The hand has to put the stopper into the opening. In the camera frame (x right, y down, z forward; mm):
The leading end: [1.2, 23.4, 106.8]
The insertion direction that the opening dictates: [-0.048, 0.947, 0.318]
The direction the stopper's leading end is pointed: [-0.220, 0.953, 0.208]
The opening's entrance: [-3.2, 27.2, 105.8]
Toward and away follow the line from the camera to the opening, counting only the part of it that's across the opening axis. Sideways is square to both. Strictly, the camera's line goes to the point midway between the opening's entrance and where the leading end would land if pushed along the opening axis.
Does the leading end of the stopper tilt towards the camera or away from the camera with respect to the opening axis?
towards

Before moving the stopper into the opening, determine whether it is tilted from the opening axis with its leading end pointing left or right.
left

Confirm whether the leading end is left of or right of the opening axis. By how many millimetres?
4 mm right

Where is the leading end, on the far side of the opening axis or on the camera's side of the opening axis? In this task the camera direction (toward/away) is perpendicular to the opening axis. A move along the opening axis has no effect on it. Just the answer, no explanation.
far side
